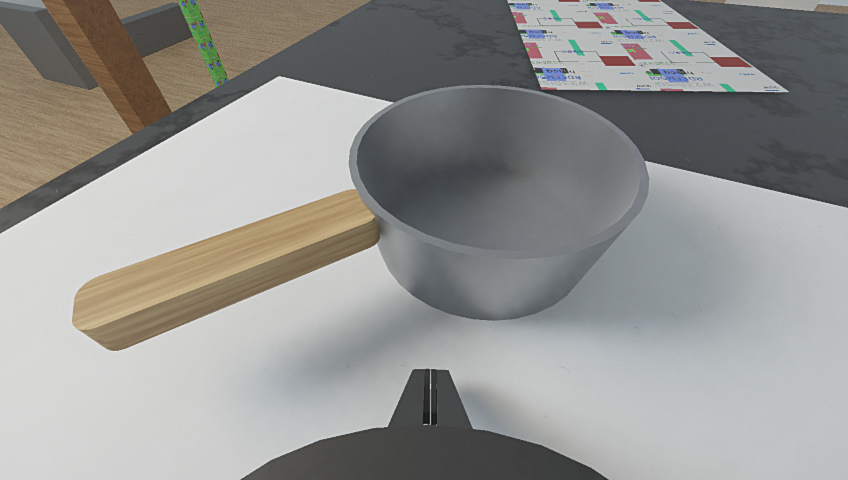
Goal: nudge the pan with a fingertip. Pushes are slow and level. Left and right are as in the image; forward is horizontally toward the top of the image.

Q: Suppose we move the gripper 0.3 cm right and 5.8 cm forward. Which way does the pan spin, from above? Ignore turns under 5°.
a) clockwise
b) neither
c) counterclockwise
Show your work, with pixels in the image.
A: The push goes from (430, 374) to (434, 256).
In the image, it goes mostly up.
The center of mass is at (474, 207). Projected to the push's height, it's at (472, 221).
The push's line passes left of the center of mass.
Pushing up, left of the center of mass, turns it clockwise.
Answer: a
